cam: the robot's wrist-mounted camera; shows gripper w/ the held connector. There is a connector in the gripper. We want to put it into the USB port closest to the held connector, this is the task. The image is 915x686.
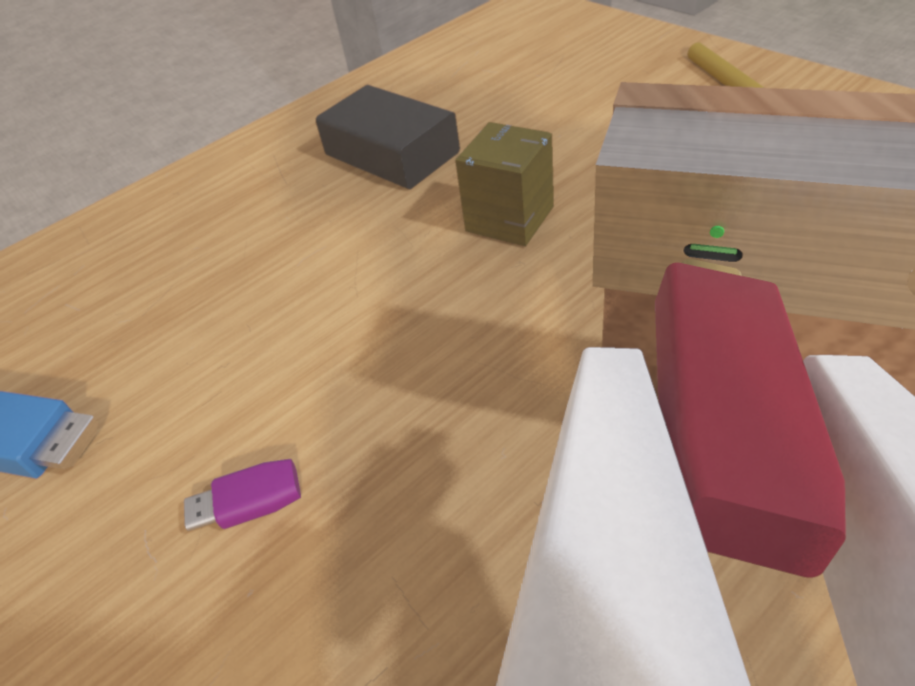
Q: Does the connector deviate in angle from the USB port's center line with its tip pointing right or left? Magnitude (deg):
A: Left, 8°
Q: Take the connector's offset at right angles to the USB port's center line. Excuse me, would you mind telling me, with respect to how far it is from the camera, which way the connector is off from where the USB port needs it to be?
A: Too near the camera
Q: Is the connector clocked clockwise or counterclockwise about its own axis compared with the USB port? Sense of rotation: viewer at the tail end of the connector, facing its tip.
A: Clockwise
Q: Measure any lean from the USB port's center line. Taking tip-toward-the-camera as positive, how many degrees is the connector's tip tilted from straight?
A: -15 degrees
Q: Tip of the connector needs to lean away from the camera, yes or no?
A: No
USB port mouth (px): (712,252)
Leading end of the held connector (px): (710,270)
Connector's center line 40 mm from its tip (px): (746,468)
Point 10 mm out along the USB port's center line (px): (706,297)
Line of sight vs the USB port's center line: 40°
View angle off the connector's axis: 28°
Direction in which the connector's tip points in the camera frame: [0.22, -0.53, 0.82]
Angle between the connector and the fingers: 19°
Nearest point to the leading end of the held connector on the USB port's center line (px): (706,296)
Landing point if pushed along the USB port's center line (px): (716,227)
